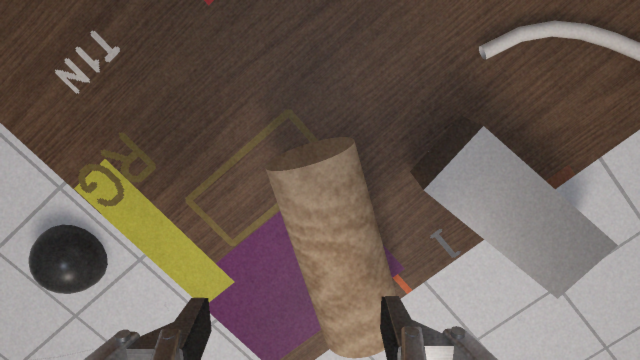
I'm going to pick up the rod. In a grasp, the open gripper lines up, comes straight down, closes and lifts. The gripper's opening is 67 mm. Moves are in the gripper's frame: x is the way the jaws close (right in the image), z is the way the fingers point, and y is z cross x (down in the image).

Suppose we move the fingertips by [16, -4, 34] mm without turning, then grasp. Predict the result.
It's held firmly, and lifts cleanly.
